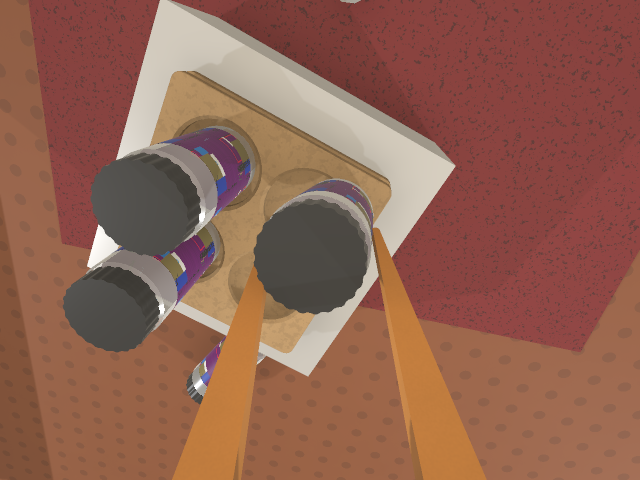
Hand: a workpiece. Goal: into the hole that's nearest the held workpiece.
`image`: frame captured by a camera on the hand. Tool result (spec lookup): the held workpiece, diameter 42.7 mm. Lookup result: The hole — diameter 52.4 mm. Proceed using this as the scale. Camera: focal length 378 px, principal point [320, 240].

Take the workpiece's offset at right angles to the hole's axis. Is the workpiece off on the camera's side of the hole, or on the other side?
the camera's side

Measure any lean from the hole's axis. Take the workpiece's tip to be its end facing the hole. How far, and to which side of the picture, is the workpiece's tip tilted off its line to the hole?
4° to the right

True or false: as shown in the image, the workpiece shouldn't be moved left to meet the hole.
False

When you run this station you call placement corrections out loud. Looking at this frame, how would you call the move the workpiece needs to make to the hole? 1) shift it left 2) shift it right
1

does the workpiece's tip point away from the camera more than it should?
yes

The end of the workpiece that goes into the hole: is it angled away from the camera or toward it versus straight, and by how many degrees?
Away from the camera, 9°

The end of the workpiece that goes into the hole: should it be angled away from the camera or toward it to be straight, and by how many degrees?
Toward the camera, 9°
